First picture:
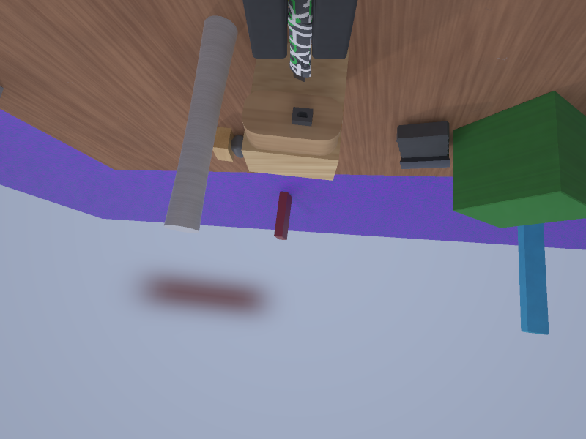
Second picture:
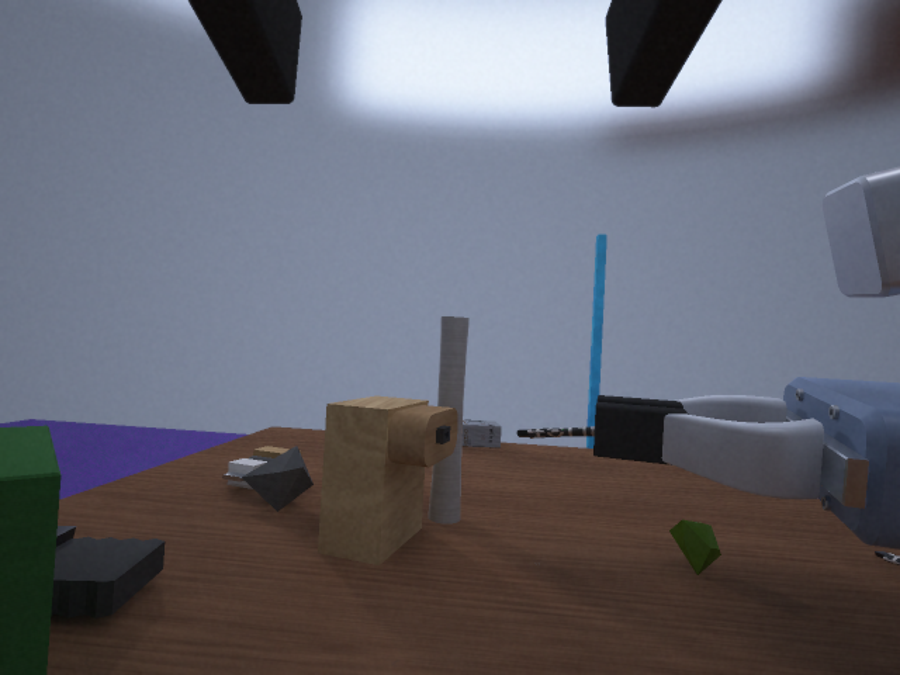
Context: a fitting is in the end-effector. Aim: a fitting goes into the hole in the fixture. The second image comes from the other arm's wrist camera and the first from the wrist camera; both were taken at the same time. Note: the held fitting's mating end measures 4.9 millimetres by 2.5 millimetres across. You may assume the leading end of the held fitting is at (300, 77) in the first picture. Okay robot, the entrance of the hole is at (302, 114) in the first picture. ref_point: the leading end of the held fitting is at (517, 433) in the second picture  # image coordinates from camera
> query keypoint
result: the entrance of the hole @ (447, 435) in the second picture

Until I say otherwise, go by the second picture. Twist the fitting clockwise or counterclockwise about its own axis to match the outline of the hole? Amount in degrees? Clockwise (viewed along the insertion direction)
21 deg counterclockwise

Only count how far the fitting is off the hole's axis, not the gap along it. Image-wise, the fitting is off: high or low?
High

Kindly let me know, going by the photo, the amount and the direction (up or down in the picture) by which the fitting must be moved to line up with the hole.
Down, 4 mm

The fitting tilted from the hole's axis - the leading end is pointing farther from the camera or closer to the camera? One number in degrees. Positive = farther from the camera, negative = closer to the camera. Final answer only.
2

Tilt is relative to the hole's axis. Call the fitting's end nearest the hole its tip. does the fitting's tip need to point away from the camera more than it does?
no
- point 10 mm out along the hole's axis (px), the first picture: (302, 102)
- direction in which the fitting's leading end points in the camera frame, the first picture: [0.01, 0.10, 0.99]
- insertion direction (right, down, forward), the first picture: [0.00, 0.23, 0.97]
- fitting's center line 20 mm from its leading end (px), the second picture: (564, 432)
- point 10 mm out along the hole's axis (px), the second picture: (468, 437)
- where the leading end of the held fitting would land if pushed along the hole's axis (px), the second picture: (447, 426)
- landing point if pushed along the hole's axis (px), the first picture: (299, 121)

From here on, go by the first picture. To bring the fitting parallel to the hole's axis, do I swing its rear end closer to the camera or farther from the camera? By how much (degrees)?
8 deg farther
